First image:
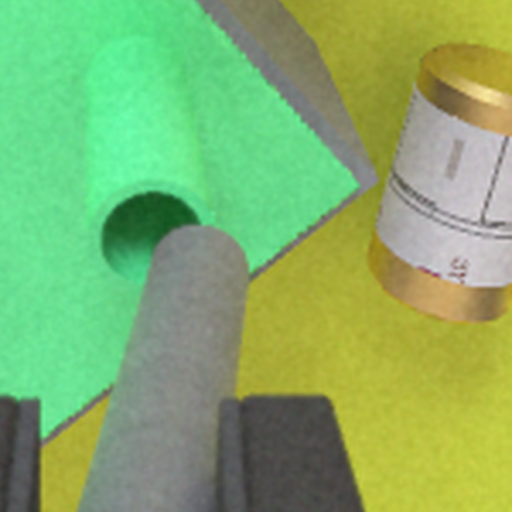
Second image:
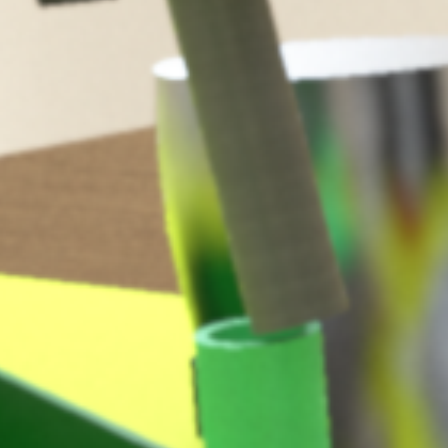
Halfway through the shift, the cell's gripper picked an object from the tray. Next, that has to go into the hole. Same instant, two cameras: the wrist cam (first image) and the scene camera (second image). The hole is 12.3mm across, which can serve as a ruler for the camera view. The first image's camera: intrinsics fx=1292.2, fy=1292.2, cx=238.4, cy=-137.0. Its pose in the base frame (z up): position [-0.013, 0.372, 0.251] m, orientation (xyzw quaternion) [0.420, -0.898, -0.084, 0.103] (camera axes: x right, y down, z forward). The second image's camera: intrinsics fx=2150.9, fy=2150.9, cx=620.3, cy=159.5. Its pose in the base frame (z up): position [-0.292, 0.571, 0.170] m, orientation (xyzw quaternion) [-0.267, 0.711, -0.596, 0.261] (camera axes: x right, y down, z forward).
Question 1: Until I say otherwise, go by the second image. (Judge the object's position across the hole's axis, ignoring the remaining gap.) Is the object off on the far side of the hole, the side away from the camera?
No

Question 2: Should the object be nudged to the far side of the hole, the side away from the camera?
Yes

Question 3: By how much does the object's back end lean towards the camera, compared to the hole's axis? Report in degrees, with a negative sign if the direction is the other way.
-7

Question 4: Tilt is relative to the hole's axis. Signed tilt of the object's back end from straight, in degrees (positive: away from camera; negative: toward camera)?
+7°

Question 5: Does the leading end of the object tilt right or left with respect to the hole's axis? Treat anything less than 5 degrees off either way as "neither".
right
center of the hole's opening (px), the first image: (151, 238)
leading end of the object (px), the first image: (199, 272)
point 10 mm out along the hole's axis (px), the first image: (156, 284)
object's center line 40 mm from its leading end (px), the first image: (157, 474)
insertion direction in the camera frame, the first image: [-0.12, -0.24, 0.96]
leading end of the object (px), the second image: (300, 320)
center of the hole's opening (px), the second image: (257, 331)
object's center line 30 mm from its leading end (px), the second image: (238, 80)
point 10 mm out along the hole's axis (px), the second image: (250, 251)
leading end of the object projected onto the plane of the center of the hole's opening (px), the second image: (301, 334)
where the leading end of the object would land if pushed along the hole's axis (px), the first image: (198, 264)

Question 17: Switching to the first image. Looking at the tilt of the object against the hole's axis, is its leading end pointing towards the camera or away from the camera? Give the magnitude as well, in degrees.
away, 7 degrees

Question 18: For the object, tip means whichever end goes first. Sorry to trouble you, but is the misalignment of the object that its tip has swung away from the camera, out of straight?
Yes

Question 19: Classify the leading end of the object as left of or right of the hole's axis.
right

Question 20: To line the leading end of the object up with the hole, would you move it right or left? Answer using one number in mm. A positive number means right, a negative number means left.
-5.1
